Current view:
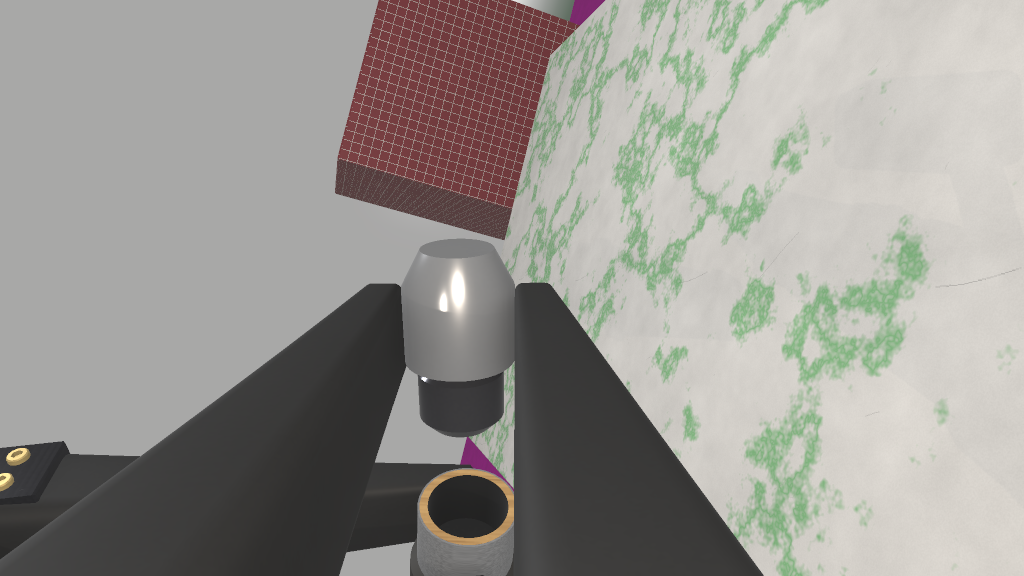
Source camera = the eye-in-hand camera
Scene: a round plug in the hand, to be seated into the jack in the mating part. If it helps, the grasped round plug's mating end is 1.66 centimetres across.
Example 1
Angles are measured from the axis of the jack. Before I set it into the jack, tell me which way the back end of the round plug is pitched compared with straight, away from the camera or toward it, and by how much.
Away from the camera by 12°

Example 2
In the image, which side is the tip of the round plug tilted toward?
Right

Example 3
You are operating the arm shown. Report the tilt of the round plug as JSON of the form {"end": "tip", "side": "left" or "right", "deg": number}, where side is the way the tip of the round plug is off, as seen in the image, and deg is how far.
{"end": "tip", "side": "right", "deg": 4}

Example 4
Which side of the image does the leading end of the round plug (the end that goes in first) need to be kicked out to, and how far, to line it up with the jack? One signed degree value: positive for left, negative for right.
4°

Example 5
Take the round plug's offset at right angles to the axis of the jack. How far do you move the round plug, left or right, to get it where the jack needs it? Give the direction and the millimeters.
2 mm right

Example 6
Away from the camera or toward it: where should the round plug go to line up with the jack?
Toward it

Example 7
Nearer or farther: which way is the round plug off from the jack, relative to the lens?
Farther
